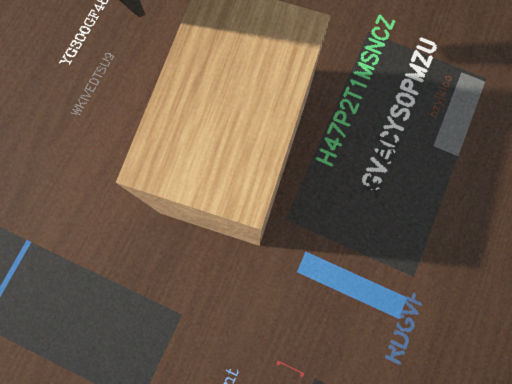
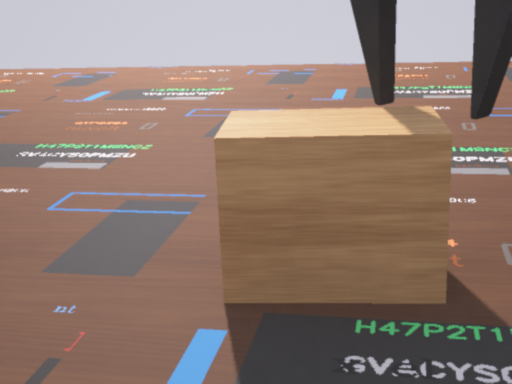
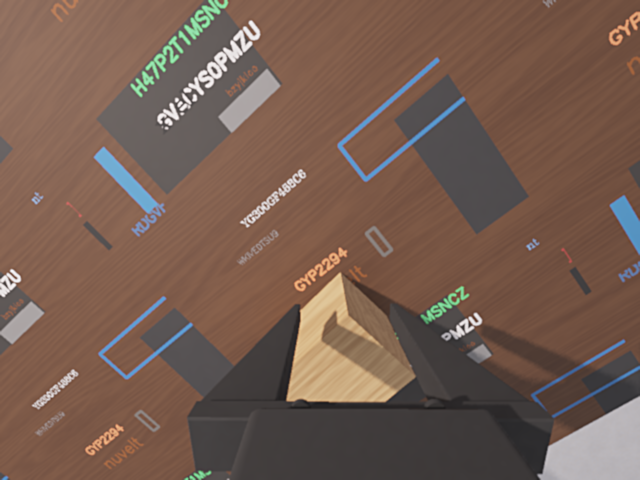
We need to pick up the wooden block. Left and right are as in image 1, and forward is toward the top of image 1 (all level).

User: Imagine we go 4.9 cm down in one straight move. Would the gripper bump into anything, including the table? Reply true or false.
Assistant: false
